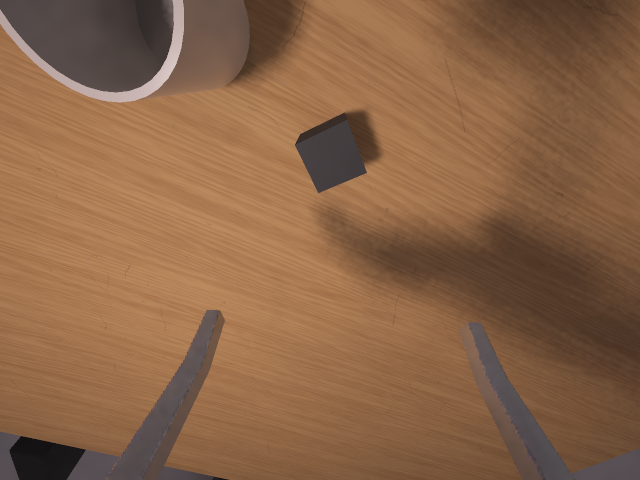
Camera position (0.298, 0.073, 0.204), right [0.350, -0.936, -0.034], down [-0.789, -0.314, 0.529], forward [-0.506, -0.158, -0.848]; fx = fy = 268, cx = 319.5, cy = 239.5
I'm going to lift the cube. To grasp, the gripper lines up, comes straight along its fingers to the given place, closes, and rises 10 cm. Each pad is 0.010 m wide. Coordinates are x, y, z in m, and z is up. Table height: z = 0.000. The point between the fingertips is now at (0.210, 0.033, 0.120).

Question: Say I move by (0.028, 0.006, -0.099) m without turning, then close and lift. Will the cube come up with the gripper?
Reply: No.

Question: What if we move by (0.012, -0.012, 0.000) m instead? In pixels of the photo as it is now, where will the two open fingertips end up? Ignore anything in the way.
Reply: (253, 305) and (502, 316)

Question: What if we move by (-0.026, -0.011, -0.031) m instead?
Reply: (251, 308) and (430, 317)

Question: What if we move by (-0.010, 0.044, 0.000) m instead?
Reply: (121, 302) and (364, 314)

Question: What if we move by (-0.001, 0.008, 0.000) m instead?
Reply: (205, 312) and (446, 324)

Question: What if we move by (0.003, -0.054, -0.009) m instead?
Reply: (333, 325) and (548, 336)

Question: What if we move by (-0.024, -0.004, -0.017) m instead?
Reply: (233, 322) and (429, 331)

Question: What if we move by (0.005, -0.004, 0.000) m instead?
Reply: (234, 310) and (478, 322)

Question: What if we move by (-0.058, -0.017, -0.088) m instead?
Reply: (266, 285) and (394, 291)
